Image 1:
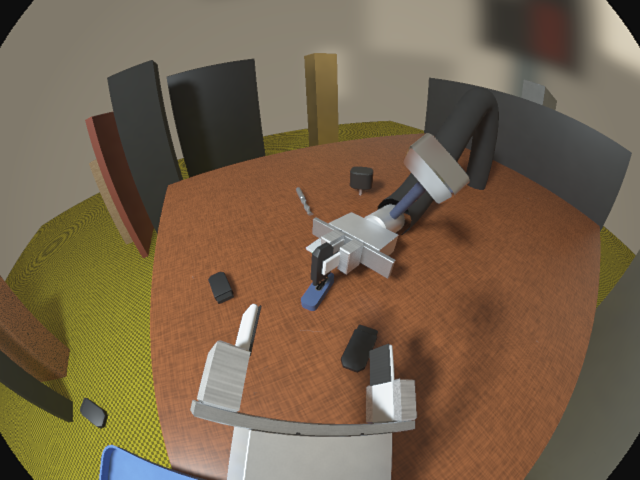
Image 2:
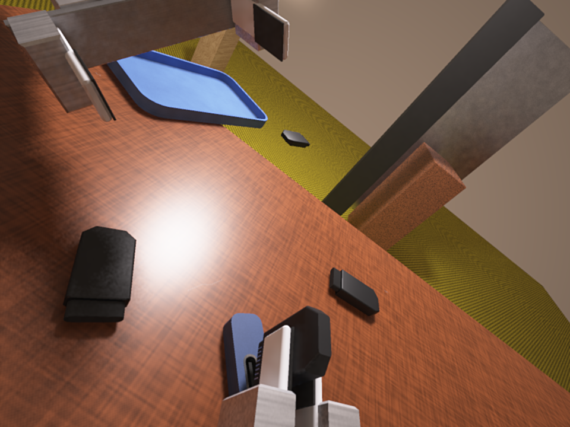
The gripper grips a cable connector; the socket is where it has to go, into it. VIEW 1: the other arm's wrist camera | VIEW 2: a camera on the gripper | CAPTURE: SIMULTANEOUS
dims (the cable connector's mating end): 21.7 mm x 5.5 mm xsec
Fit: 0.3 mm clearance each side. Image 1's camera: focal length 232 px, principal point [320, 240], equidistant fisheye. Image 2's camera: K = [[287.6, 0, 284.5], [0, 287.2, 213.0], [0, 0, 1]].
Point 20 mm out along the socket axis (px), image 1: [321, 271]
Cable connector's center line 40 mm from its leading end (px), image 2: [310, 340]
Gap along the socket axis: 0.0083 m
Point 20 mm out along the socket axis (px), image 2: [276, 365]

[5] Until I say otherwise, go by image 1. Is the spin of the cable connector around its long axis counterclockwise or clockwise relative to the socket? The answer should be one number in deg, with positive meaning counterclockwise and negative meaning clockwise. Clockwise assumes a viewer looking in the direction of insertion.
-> -16.1

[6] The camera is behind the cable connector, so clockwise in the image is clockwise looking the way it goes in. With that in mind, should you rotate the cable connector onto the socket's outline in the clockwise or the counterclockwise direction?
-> Rotate it in the counterclockwise direction.
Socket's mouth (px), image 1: [322, 283]

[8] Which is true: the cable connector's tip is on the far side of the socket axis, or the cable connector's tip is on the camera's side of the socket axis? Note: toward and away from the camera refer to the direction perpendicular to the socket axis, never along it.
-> Camera's side

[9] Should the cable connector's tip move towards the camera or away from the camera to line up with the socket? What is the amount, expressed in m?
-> Away, 0.0036 m
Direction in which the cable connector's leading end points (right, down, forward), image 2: [-0.53, 0.57, 0.63]
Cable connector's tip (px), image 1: [320, 280]
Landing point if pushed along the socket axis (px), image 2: [252, 371]
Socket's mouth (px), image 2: [253, 381]

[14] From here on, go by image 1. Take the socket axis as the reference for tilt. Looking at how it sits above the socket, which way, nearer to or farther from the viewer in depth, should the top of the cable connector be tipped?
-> Toward the viewer

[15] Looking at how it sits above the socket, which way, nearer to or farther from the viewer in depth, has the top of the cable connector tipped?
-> Away from the viewer
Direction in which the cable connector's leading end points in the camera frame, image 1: [-0.07, 0.82, 0.56]
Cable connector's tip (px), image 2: [261, 365]
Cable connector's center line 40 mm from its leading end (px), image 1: [322, 252]
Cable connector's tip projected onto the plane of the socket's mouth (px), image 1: [320, 285]
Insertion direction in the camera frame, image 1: [0.04, 0.78, 0.63]

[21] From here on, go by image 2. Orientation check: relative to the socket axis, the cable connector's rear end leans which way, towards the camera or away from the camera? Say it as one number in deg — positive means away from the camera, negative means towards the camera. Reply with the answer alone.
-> -5.8

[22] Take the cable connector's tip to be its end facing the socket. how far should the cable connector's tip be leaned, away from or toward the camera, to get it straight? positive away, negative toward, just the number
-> -5.8°

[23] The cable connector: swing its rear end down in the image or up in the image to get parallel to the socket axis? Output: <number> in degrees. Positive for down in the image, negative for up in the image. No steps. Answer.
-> -5.0

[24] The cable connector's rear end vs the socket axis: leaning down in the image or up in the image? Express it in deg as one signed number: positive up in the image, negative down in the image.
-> -5.0
